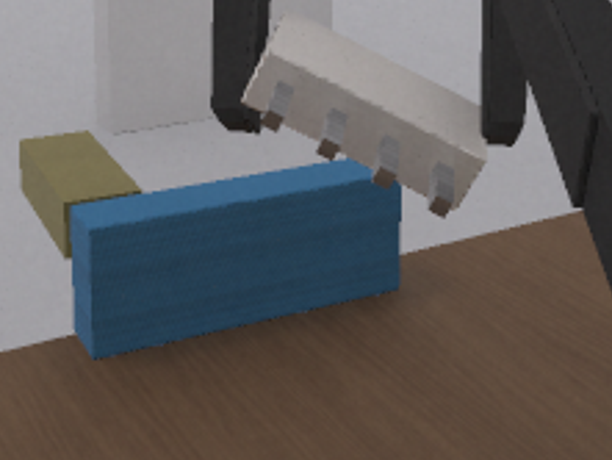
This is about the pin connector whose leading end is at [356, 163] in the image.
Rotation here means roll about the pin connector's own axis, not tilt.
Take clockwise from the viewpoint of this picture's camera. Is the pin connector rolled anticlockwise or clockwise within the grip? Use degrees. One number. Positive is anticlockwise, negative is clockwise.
-26.4
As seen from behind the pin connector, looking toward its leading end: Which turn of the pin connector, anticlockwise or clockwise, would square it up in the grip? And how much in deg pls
26.4 deg clockwise
